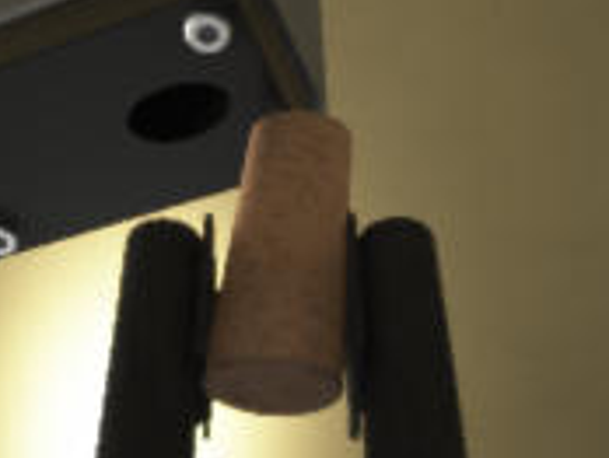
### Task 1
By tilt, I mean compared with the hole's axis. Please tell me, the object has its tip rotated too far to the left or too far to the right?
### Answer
Too far to the right.
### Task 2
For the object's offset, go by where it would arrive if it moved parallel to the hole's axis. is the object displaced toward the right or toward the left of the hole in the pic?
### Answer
toward the right
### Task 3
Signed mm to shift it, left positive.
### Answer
18.9 mm
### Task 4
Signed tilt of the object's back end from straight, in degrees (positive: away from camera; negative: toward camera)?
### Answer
-10°
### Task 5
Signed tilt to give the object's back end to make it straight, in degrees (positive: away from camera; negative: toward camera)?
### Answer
+10°
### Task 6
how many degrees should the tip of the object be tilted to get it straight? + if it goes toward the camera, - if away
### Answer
+10°
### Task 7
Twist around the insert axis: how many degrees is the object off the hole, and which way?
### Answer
22°, clockwise
